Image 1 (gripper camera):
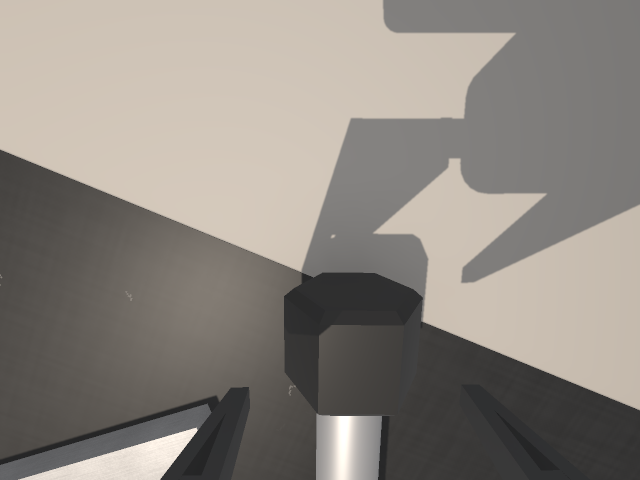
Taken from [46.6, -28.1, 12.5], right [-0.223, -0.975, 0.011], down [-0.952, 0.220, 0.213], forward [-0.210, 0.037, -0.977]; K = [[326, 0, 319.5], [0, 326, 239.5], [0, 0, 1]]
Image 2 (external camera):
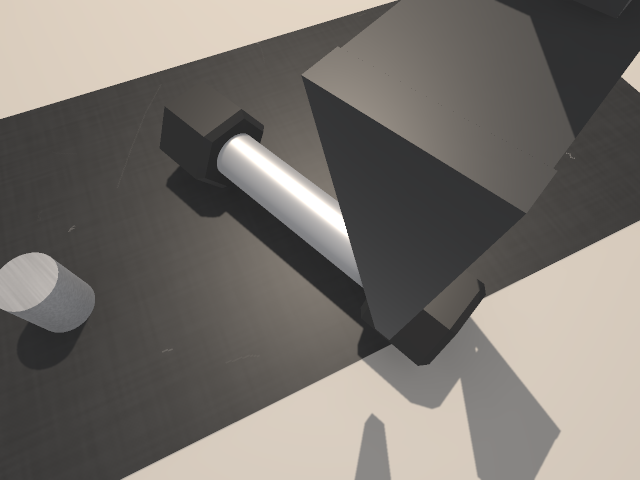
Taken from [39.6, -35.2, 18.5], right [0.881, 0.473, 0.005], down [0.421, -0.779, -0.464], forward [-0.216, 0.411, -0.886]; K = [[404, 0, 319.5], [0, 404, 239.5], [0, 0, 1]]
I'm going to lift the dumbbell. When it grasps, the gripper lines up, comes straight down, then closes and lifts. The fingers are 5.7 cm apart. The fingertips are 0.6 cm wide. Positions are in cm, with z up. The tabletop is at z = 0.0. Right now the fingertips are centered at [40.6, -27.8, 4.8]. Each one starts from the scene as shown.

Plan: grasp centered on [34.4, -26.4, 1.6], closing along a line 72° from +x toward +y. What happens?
It's held firmly, and lifts cleanly.

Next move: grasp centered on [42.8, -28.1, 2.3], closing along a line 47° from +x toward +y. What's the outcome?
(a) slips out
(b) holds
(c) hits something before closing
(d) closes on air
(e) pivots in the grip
c

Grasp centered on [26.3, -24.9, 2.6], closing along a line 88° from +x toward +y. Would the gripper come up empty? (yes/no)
yes
